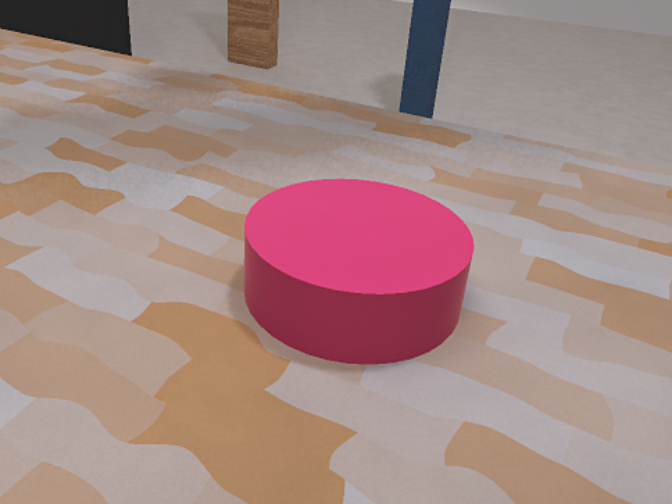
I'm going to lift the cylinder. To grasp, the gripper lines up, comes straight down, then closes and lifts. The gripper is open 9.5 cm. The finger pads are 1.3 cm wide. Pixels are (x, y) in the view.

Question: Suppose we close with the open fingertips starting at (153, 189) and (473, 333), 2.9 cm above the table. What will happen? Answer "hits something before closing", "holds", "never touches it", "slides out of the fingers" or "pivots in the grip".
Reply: never touches it
